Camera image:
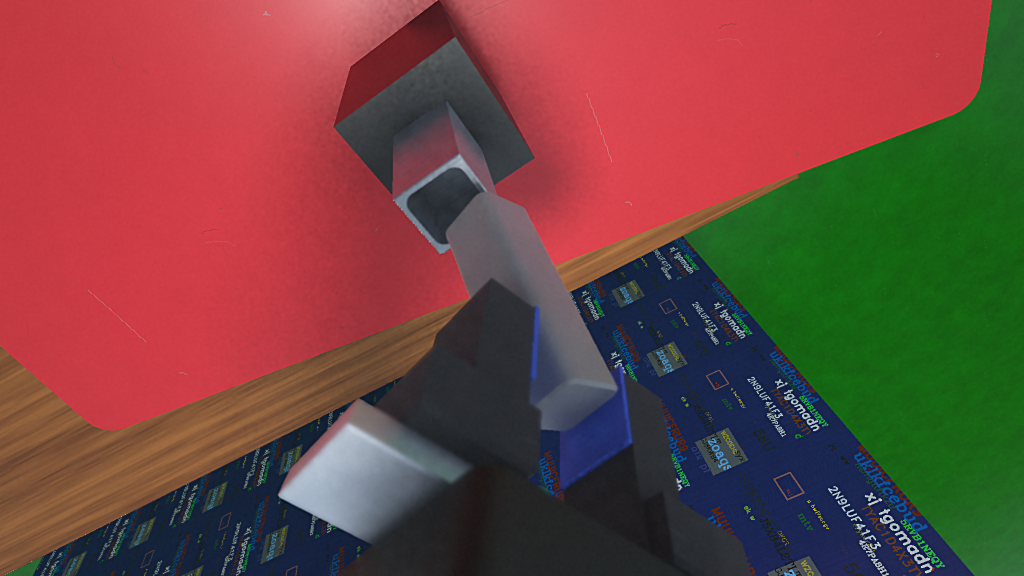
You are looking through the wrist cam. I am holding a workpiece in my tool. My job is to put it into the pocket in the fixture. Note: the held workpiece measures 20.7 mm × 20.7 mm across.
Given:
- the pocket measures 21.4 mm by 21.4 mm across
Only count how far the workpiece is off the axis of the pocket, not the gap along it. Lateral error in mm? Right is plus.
10.0 mm
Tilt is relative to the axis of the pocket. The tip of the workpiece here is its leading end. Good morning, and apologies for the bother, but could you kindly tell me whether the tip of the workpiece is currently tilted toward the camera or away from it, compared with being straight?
Toward
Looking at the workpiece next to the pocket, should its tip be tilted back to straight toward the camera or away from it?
Its tip should be tilted back away from the camera.
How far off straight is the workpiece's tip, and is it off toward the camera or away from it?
18°, toward the camera
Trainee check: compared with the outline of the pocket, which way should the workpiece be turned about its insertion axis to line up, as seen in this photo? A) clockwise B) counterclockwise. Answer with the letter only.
A
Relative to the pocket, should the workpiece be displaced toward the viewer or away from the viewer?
Toward the viewer
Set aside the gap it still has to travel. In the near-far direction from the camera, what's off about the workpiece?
It's too far from the camera.
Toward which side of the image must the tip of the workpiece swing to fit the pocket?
Right
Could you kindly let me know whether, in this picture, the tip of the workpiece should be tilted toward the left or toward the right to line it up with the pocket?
The tip should be tilted toward the right.
